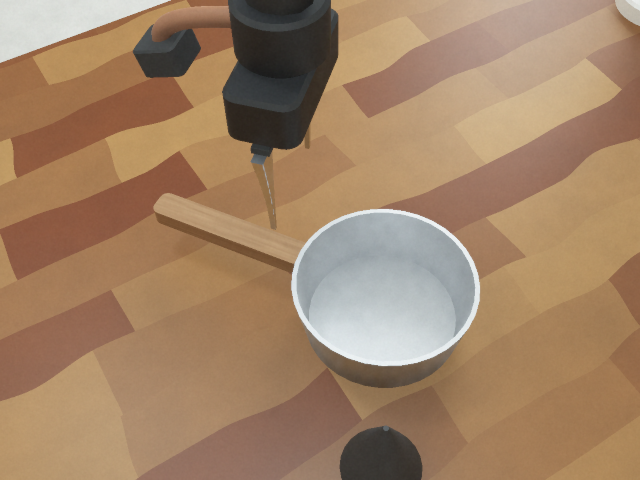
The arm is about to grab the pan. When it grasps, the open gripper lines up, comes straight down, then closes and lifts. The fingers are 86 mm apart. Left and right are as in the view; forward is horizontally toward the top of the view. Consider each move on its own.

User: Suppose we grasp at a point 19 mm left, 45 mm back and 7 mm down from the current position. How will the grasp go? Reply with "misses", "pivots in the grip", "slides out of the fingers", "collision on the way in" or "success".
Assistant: misses

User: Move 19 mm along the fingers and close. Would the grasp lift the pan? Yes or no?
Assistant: No

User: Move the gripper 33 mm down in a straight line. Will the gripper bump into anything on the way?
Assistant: Yes

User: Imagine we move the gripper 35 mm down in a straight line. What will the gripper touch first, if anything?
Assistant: The pan
